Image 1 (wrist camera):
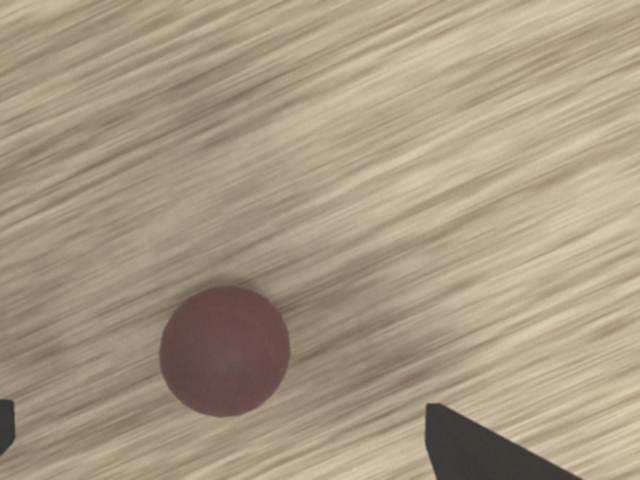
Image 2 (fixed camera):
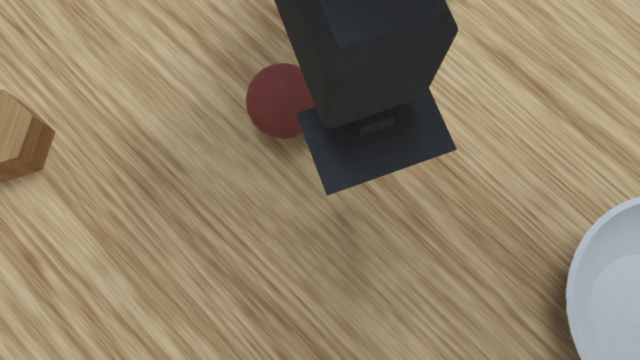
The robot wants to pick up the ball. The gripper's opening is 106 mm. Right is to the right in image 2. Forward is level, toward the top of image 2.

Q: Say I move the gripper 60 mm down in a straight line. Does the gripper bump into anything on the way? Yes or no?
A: Yes
